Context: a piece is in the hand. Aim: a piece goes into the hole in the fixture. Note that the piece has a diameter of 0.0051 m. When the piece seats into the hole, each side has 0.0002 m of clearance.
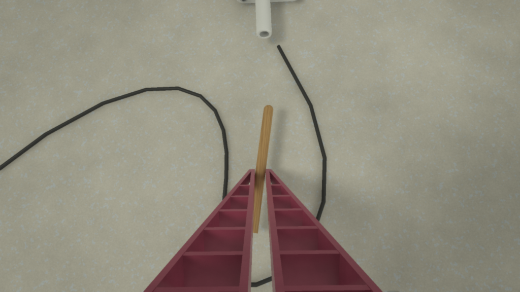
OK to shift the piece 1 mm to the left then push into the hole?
Not yet. Tilt the piece's tail end 9 deg to the right, pivoting on its tip. Then make that move, and guide it straight in.
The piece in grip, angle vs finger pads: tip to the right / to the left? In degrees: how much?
8 deg right
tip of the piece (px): (269, 105)
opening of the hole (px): (264, 34)
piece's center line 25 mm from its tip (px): (263, 151)
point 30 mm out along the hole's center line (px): (266, 82)
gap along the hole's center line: 43 mm
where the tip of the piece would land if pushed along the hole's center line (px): (265, 34)
